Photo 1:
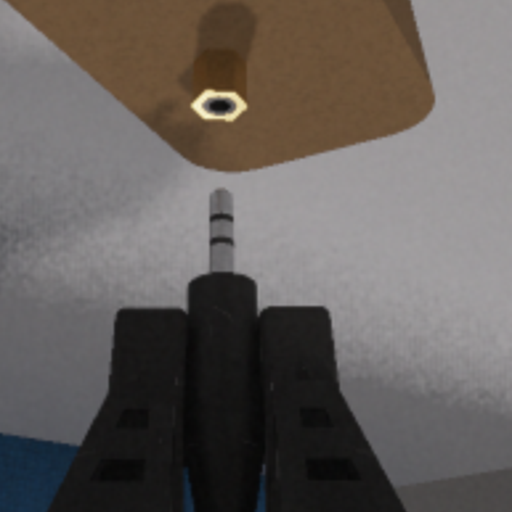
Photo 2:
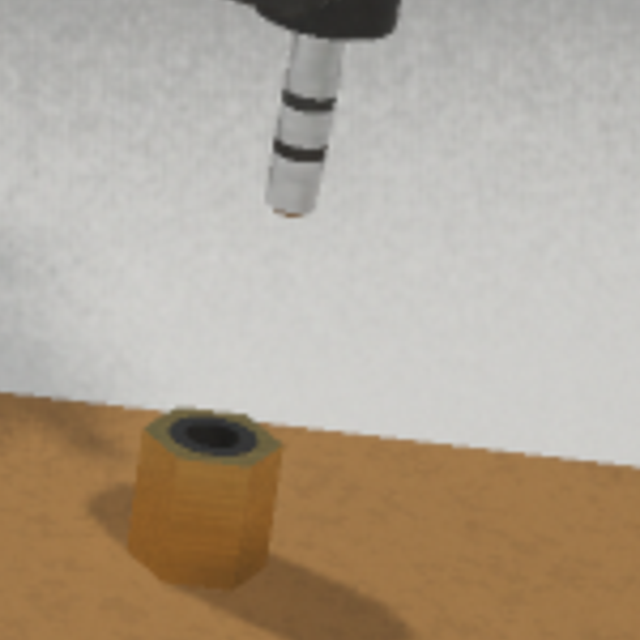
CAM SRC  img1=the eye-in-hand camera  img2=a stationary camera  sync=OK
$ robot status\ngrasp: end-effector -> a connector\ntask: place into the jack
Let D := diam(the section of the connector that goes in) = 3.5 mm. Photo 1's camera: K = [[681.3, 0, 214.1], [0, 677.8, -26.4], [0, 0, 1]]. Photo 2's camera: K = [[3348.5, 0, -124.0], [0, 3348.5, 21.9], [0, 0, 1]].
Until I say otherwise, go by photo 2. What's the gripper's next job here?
Swing the connector's tail end 2 deg further from the camera, pivoting on its leading end. Shift the connector 2.9 mm to the left and 1.8 mm further from the camera. Then slide it straight in.
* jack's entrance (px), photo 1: (219, 105)
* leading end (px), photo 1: (221, 192)
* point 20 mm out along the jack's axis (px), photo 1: (217, 216)
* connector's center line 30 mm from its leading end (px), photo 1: (224, 423)
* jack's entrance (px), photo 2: (213, 436)
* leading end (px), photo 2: (289, 209)
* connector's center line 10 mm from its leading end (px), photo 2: (313, 70)
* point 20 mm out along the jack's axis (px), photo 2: (250, 164)
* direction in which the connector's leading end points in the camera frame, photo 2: [-0.12, 0.93, 0.36]
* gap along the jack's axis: 17.9 mm
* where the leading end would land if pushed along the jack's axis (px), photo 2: (254, 454)
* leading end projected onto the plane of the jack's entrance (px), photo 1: (222, 94)
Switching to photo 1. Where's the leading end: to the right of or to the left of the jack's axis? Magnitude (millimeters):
right, 0.5 mm
